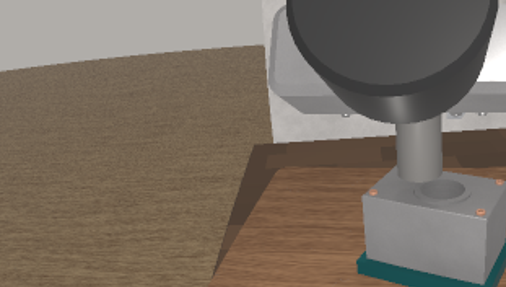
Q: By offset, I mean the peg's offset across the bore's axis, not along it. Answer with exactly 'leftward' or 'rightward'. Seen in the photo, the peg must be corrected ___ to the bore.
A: rightward

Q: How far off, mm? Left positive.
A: 14.7 mm
